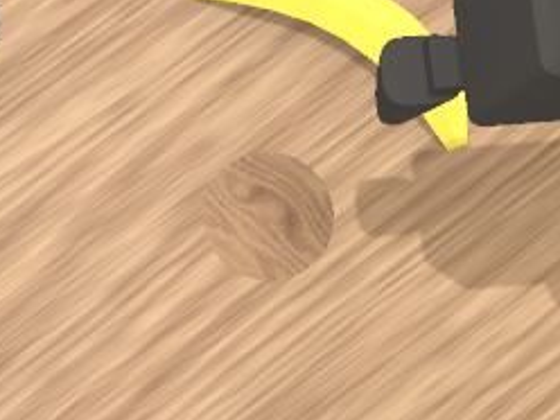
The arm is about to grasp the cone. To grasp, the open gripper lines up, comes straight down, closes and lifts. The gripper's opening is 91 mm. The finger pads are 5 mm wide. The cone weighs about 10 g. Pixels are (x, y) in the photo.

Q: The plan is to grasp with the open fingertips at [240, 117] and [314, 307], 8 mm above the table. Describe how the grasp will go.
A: It slips out of the fingers as they lift.
